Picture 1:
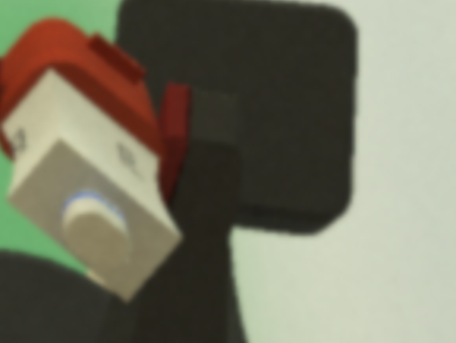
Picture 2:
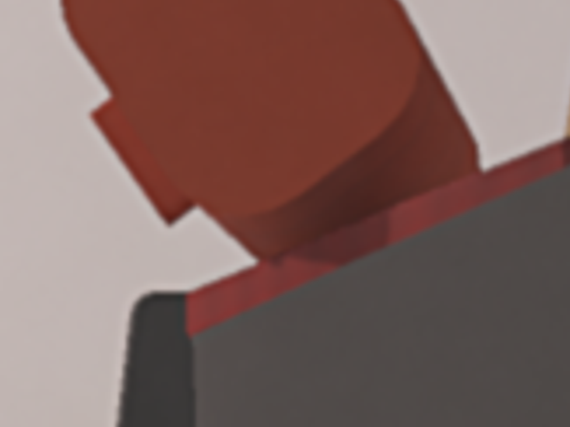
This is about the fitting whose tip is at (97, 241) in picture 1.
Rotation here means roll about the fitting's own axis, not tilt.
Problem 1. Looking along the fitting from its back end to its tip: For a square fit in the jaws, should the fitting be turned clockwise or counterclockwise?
clockwise
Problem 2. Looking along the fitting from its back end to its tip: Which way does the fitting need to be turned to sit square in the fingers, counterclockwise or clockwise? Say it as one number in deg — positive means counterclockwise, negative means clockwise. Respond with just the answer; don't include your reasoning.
-32
